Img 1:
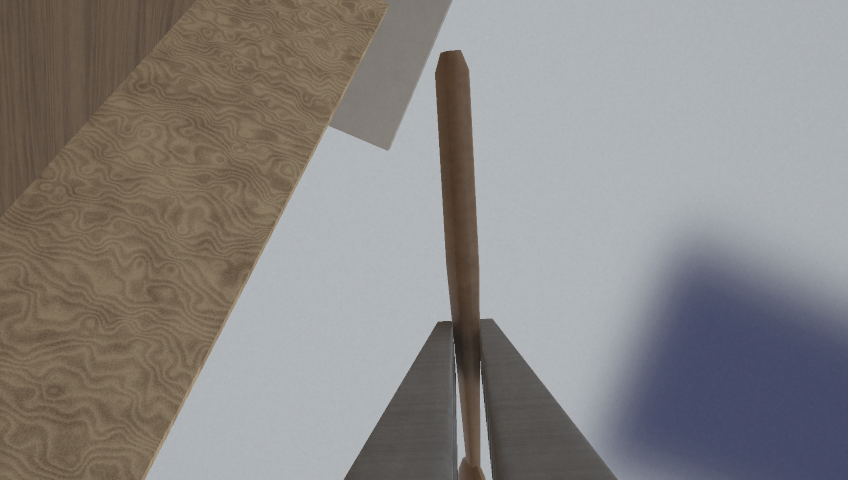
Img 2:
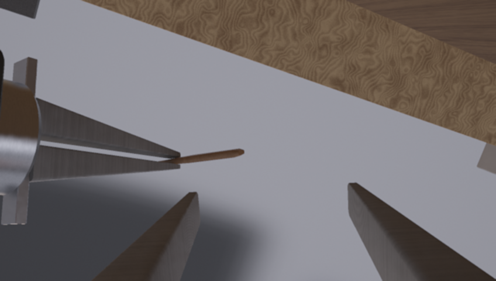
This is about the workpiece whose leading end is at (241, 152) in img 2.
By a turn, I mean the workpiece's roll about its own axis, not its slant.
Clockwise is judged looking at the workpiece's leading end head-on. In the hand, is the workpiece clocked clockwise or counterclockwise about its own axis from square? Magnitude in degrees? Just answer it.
counterclockwise, 16.0°
